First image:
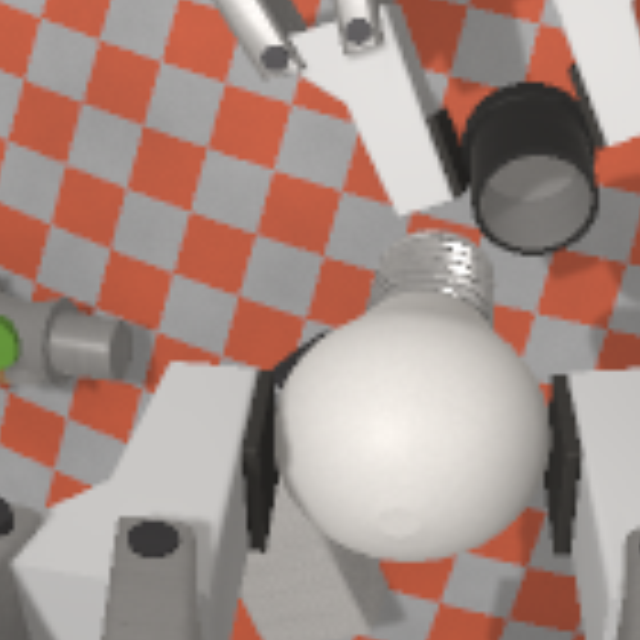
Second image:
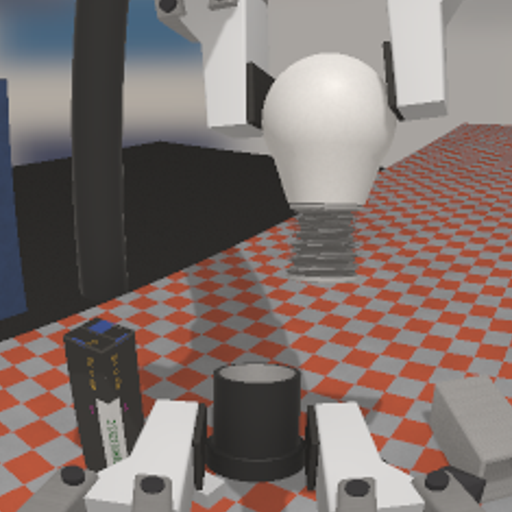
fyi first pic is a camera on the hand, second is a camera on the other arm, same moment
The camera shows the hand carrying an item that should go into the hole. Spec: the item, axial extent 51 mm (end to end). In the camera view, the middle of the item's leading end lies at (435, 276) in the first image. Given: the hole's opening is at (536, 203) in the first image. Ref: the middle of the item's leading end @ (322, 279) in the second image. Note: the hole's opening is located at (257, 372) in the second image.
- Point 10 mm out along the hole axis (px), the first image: (539, 234)
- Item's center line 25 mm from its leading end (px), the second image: (327, 168)
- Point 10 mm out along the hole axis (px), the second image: (258, 332)
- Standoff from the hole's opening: 23.1 mm
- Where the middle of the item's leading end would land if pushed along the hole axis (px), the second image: (320, 378)
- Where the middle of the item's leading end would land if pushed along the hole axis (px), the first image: (438, 200)
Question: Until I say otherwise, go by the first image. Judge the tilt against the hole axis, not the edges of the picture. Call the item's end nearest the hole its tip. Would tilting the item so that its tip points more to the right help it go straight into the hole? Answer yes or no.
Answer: no
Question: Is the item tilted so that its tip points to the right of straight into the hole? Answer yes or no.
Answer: yes
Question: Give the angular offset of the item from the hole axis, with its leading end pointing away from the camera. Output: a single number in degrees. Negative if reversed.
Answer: 1
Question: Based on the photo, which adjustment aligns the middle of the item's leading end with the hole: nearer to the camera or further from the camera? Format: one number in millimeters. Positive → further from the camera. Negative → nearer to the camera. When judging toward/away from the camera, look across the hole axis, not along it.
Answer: 1.4
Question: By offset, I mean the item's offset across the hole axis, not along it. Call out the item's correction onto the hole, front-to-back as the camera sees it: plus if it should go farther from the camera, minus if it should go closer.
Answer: +1.4 mm
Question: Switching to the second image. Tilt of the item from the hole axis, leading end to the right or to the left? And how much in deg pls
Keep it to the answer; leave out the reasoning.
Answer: 3° left
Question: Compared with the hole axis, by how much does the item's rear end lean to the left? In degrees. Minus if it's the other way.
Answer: -3
